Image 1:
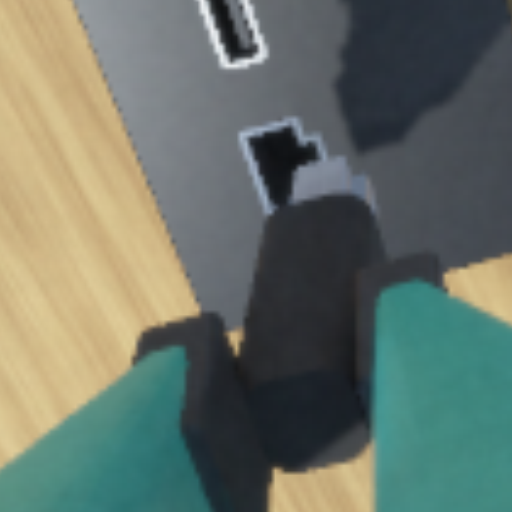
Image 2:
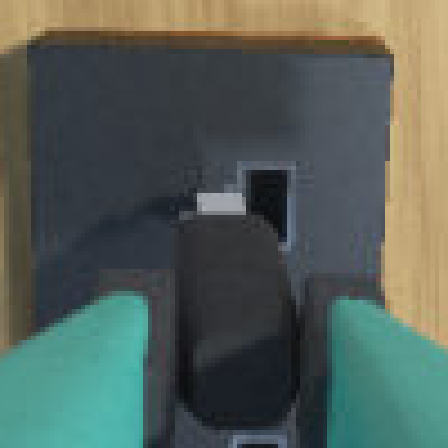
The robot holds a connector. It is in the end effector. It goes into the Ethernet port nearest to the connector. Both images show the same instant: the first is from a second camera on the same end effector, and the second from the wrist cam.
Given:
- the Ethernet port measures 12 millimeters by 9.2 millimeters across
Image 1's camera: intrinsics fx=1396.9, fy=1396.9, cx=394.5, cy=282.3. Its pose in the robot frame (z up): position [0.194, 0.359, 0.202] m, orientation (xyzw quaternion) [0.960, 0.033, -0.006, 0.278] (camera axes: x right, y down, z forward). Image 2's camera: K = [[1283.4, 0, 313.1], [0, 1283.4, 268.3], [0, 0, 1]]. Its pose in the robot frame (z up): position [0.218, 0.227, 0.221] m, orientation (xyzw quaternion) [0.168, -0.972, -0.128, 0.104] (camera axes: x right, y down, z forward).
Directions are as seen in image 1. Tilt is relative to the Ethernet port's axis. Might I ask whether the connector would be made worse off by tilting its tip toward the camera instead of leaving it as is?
No
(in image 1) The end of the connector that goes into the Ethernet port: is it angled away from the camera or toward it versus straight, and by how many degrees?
Away from the camera, 2°
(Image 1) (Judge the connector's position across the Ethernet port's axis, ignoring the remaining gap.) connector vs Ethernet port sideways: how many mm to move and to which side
7 mm, left
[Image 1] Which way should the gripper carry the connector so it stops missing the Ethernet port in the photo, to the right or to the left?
It should carry it to the left.
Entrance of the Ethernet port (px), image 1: (282, 167)
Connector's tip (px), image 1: (332, 198)
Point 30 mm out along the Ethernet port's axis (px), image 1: (284, 271)
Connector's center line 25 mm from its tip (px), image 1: (323, 287)
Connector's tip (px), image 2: (218, 229)
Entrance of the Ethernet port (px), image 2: (265, 206)
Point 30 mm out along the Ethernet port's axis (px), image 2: (268, 258)
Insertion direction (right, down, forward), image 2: [-0.05, -0.28, 0.96]
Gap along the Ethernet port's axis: 14 mm
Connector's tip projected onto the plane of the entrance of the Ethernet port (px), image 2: (220, 206)
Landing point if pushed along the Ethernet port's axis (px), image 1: (329, 152)
